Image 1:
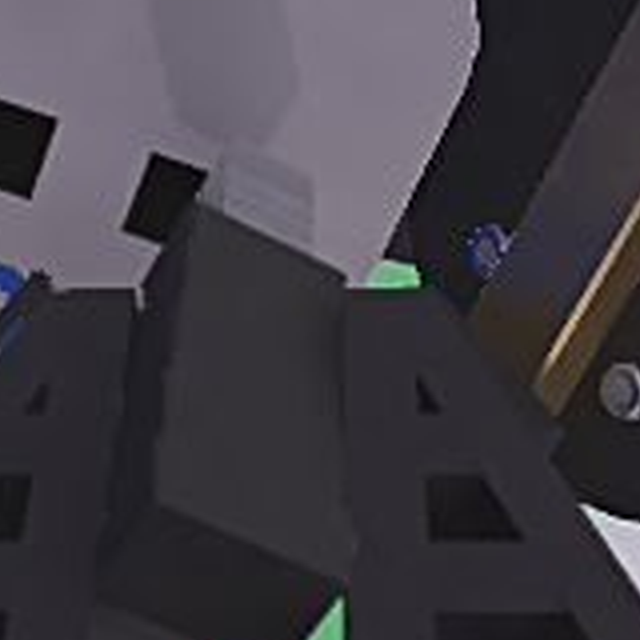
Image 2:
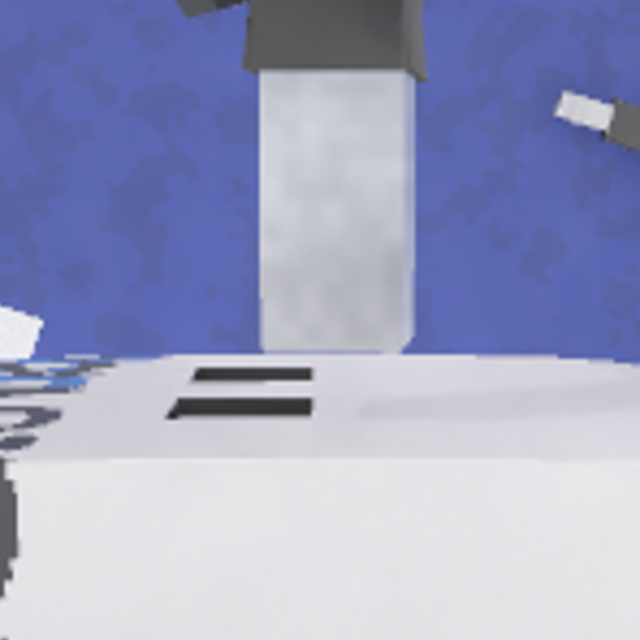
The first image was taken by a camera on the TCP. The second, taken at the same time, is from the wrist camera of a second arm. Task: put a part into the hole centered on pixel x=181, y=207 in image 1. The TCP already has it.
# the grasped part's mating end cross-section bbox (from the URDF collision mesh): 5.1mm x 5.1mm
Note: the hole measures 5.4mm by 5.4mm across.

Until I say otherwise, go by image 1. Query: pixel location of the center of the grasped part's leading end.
(251, 190)
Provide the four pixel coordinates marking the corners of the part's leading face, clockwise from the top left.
(232, 133), (314, 175), (269, 246), (188, 206)
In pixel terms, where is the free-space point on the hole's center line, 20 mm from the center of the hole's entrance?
(149, 402)
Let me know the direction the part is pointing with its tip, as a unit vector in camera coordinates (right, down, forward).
[0.00, -0.60, 0.80]
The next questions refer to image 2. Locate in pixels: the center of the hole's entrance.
(241, 407)
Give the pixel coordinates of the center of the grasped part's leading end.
(339, 345)
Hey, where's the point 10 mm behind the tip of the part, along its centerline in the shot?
(340, 80)
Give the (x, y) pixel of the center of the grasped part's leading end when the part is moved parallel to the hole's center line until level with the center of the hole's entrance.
(339, 418)
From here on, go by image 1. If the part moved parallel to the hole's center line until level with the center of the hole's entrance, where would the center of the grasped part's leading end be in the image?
(253, 169)
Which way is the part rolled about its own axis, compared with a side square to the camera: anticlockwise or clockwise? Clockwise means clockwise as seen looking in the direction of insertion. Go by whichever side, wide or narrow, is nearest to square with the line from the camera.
clockwise
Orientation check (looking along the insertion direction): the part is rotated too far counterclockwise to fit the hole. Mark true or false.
False
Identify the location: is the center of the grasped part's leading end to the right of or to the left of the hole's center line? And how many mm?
right, 3.8 mm
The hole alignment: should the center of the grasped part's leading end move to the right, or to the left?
left
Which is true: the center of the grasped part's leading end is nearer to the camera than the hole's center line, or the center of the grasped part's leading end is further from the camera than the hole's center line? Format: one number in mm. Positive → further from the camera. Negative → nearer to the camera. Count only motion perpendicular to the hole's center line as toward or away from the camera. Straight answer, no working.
-3.0
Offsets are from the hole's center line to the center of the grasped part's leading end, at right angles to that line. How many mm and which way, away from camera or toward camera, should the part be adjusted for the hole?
3.0 mm away from the camera.
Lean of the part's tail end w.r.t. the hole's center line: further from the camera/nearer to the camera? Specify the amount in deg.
0°
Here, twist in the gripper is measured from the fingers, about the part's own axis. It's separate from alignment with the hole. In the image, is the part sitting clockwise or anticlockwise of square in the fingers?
clockwise
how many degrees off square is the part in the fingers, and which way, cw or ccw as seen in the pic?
29° cw
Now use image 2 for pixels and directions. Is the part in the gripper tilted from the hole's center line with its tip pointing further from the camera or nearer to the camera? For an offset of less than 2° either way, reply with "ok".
ok
